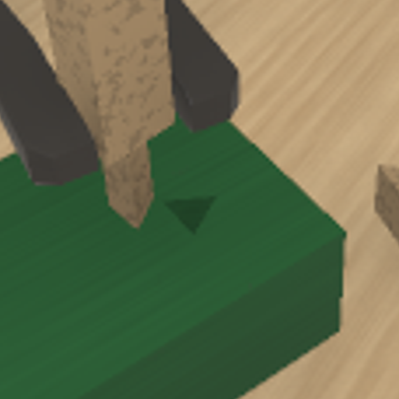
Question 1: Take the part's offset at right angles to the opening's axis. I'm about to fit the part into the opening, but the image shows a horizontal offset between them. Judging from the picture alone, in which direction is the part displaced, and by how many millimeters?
Left, 6.7 mm.
